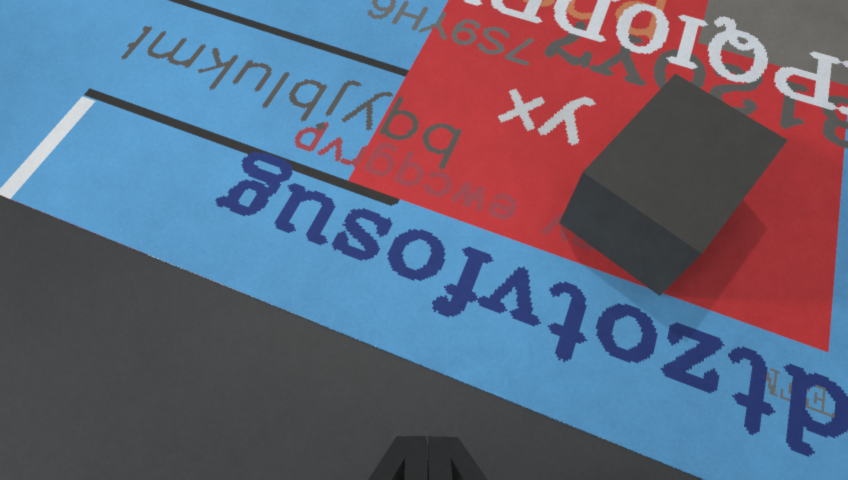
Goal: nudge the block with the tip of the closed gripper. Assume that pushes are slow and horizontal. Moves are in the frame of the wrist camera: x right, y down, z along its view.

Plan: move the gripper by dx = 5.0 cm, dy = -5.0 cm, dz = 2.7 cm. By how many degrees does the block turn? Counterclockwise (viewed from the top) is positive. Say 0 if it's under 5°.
0
